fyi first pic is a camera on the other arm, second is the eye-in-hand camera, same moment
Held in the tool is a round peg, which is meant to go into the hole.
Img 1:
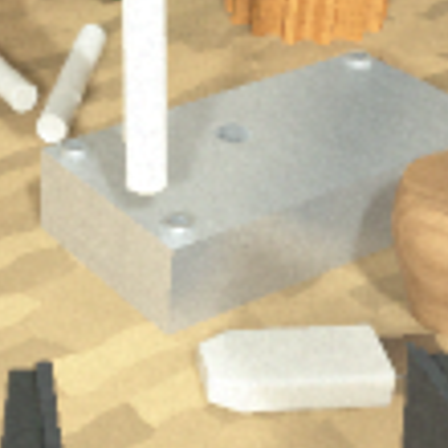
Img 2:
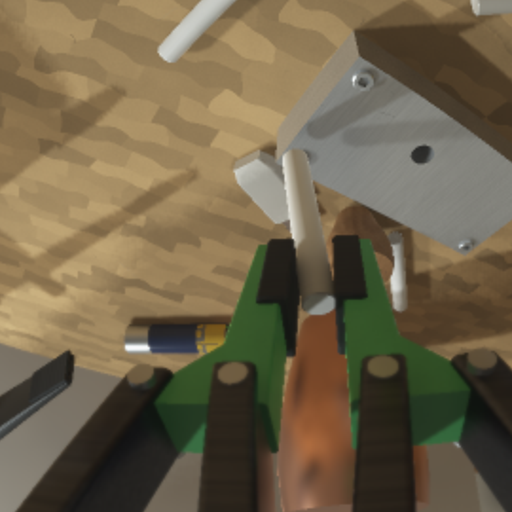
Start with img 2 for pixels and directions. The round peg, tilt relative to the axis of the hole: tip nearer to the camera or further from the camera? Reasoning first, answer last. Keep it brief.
If it were straight, the round peg would be seen about 38° from end-on
It's seen about 33° from end-on
Its rear end leans 38 - 33 = 5° nearer to the camera, so its tip points further from the camera
So: further
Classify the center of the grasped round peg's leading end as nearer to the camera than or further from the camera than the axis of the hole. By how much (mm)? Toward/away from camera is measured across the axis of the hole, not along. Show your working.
Img 2: tip at (295, 158), hole at (422, 154)
Img 1: tip at (146, 185), hole at (233, 133)
Let g be the gap along the axis, d the offset away from img 2's camera, and s the offset to the right in img 2
s ≈ -41.7 mm
In img 2 it looks -10.8 mm out along the axis: 0.64 g + 0.75 d + 0.16 s = -10.8
In img 1 it looks -11.7 mm out along the axis: 0.88 g - 0.03 d + 0.47 s = -11.7
Solving: g = 8.5 mm, d = -12.8 mm
So: nearer, 12.8 mm
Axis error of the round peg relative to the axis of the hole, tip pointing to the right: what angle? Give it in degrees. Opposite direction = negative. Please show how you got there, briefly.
Tip at (295, 158)
50 mm back along its center line: (314, 274)
If it were straight, that would be at (293, 288)
The difference has a component of 24.3 px to the right
At about 4.15 px/mm, that's 24.3 / 4.15 = 5.9 mm
Its rear end leans asin(5.9 / 50) = 7° that way, so its tip points to the left
So: -7
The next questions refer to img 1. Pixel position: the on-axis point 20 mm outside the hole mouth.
(240, 52)
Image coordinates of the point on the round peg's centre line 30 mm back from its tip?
(144, 40)
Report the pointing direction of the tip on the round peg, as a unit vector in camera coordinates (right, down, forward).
[0.07, 0.92, 0.39]
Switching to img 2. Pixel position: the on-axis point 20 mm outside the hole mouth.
(434, 193)
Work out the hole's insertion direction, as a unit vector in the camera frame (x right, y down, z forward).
[-0.06, -0.80, 0.60]
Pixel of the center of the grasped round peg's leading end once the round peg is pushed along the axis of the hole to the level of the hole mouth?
(295, 142)
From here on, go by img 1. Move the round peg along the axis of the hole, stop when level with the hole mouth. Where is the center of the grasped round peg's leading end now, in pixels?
(144, 222)
